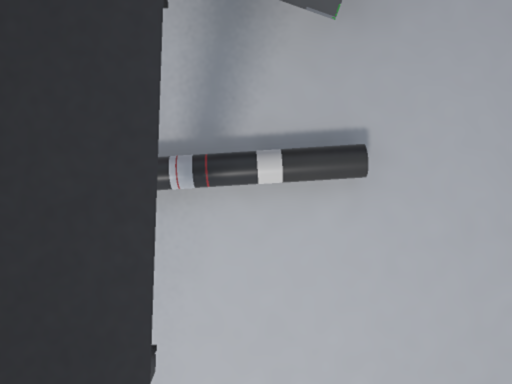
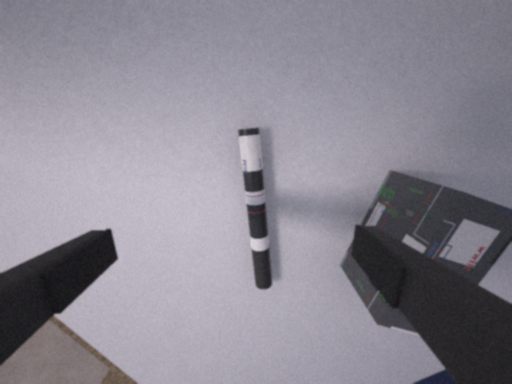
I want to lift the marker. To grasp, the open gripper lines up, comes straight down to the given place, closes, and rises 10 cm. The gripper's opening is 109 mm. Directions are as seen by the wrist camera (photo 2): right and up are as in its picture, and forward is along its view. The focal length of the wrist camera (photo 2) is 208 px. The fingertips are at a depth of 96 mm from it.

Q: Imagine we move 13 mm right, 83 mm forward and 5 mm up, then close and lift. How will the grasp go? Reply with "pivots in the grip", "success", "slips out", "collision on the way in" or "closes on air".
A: success

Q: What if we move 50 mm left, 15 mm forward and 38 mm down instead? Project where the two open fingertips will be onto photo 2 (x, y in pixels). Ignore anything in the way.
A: (40, 308) and (245, 305)

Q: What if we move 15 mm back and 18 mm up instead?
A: (88, 205) and (371, 201)

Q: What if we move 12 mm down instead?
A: (115, 269) and (352, 265)

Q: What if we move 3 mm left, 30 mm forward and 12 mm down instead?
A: (144, 250) and (324, 248)

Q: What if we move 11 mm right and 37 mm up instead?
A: (139, 163) and (376, 159)

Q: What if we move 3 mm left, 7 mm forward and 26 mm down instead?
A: (118, 293) and (340, 289)

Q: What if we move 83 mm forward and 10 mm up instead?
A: (180, 207) and (307, 206)
